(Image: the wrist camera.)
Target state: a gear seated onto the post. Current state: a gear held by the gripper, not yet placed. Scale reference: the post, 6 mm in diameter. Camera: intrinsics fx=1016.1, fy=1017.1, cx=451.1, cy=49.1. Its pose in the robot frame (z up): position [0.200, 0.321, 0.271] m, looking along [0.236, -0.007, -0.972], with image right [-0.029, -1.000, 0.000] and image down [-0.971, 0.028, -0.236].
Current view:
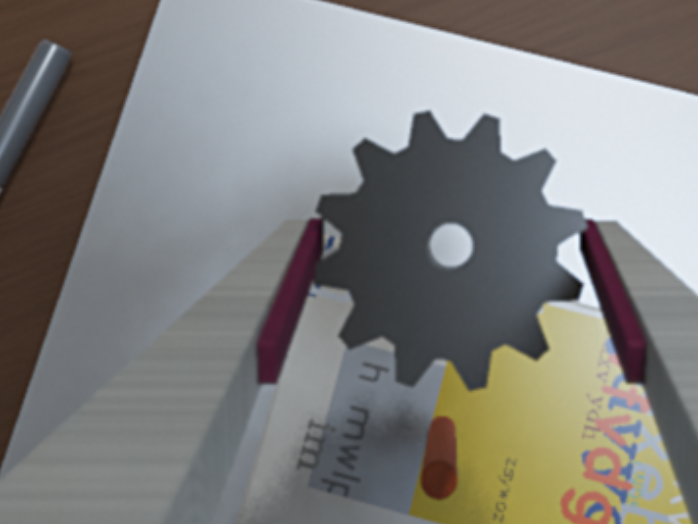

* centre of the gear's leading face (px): (451, 245)
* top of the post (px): (438, 480)
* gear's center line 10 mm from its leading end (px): (449, 246)
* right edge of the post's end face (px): (454, 480)
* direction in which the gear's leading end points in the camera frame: [0.02, 0.17, 0.98]

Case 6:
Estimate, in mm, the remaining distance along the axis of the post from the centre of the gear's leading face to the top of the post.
Can't tell exactly when looking along the axis: about 5 to 23 mm. A side view would help.
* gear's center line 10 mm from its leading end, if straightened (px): (451, 241)

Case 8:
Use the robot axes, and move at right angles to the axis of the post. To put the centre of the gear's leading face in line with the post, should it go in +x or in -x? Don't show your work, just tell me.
-x

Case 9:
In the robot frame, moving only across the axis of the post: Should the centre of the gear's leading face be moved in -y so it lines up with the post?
no

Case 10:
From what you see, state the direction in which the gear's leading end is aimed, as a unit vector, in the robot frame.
[0.06, -0.02, -1.00]

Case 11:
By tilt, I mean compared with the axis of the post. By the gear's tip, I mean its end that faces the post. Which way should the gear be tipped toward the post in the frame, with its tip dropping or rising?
dropping

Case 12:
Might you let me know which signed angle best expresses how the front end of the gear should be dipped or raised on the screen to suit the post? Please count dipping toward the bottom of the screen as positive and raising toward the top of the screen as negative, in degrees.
+4°

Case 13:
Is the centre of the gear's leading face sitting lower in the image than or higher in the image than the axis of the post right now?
higher

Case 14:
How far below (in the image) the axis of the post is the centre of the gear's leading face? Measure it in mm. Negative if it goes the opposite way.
-36

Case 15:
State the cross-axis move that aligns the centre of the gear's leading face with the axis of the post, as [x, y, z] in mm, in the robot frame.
[-35.9, 3.0, 0.0]

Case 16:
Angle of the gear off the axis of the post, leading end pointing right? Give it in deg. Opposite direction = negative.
1
